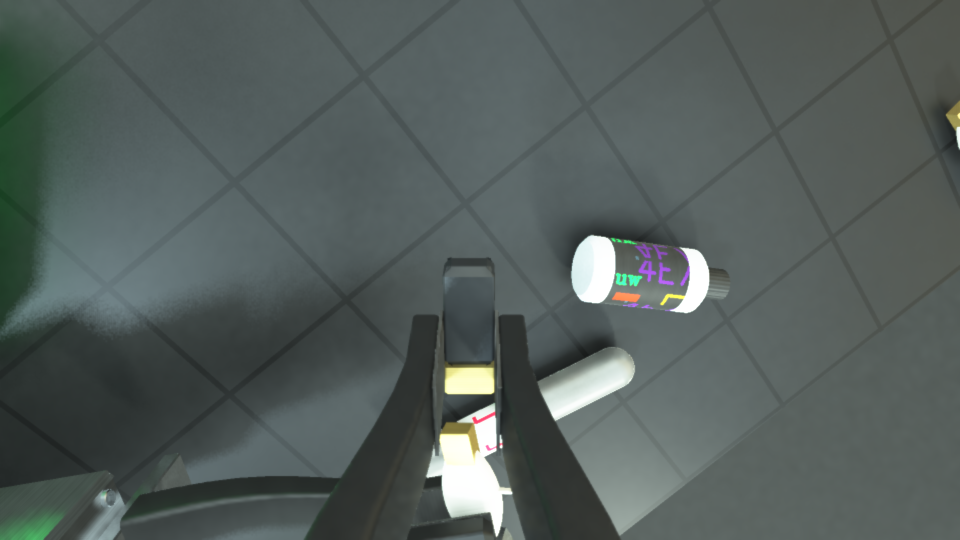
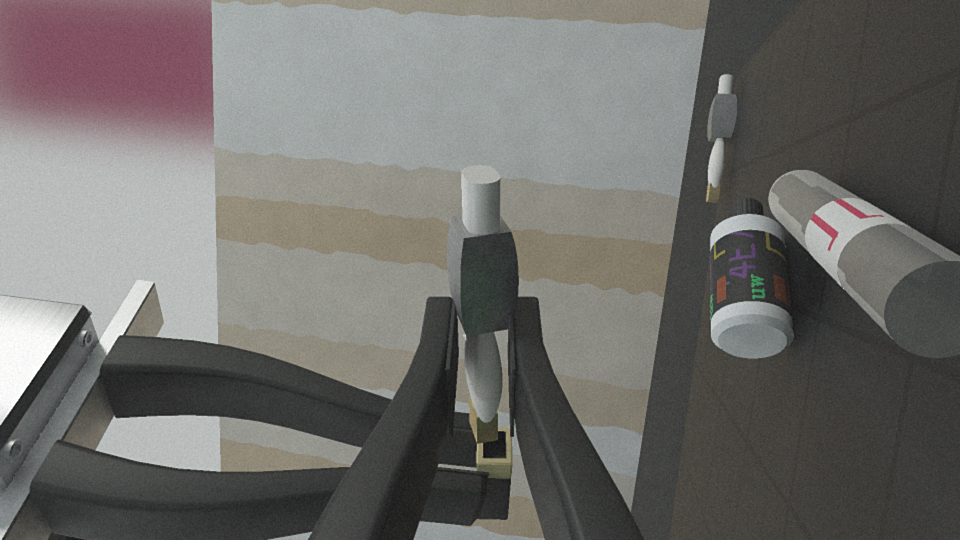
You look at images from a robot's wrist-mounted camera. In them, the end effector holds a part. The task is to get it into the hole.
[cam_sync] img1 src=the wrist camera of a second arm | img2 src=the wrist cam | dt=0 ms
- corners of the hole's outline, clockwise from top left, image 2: (483, 431), (505, 431), (506, 458), (483, 457)
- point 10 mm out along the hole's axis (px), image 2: (495, 422)
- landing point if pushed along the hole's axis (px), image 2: (483, 455)
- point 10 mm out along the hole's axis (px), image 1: (470, 419)
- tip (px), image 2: (483, 431)
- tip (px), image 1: (456, 428)
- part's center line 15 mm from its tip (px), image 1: (468, 478)
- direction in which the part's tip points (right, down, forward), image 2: [0.01, 0.86, 0.51]
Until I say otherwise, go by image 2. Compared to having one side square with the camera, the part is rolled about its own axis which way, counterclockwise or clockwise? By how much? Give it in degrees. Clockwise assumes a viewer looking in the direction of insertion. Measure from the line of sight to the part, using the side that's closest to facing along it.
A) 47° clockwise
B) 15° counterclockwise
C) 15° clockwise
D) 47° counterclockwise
B
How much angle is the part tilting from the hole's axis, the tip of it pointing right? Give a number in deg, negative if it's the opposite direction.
2
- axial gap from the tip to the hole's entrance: 10.7 mm
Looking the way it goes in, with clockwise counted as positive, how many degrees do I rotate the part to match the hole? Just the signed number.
+16
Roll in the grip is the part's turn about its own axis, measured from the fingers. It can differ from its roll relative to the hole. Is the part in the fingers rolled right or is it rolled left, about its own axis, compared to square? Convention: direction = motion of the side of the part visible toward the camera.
right
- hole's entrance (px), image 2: (494, 444)
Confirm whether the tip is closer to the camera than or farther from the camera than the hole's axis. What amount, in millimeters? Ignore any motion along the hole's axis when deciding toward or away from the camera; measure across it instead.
3.4 mm closer
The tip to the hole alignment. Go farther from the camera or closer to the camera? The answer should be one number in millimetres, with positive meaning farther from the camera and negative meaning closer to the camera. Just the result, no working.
3.4
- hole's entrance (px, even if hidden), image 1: (469, 384)
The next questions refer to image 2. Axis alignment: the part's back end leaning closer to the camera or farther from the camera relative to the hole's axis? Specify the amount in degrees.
11° farther
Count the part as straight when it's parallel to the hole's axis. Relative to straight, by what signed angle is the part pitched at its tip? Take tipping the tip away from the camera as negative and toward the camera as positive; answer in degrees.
+11°
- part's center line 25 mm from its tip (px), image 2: (482, 353)
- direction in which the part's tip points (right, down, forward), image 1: [-0.19, -0.93, -0.31]
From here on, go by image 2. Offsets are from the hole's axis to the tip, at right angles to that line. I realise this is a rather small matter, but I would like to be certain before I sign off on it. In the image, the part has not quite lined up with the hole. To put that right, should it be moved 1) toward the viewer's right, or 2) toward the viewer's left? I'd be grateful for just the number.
1
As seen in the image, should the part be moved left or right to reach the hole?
Right
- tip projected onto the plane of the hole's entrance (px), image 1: (455, 390)
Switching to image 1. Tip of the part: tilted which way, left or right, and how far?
11° to the left
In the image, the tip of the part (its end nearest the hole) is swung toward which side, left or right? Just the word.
left
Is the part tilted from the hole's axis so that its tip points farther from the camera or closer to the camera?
farther
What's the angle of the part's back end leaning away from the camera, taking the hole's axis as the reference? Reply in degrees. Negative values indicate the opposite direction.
-2
